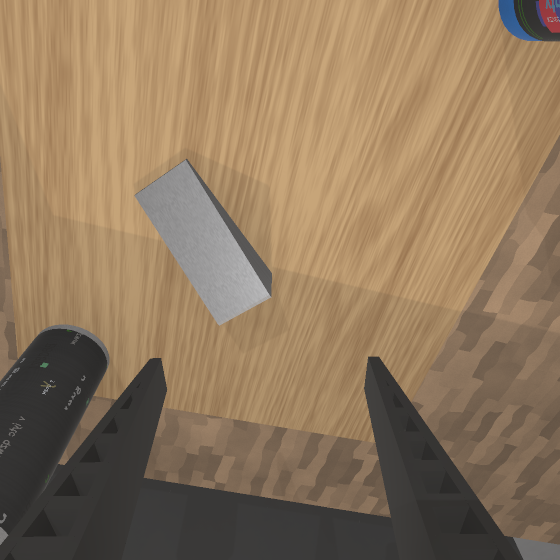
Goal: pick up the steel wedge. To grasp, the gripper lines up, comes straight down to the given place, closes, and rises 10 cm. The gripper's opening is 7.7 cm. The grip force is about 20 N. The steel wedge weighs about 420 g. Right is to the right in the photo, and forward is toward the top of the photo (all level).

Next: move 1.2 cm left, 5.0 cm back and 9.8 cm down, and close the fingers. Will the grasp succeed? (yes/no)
no

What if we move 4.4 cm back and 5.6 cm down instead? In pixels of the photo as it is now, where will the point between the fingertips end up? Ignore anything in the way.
(269, 363)

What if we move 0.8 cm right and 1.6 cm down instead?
(286, 346)

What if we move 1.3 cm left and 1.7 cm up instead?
(225, 408)

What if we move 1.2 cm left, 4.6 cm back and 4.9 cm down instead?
(247, 375)

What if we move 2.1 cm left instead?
(210, 373)

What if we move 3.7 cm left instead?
(166, 373)

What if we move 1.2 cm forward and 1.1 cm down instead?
(265, 330)

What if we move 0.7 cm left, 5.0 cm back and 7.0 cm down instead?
(257, 355)
